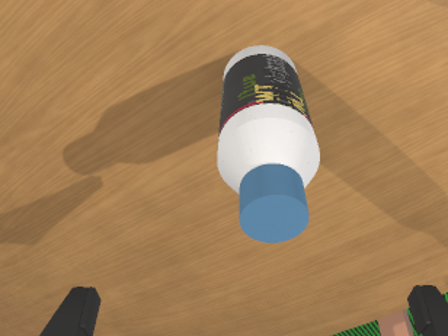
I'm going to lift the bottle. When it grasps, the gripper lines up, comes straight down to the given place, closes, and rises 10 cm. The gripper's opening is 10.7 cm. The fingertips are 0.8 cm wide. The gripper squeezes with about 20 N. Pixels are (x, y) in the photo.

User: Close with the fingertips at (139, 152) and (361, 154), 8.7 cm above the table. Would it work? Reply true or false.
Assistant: true
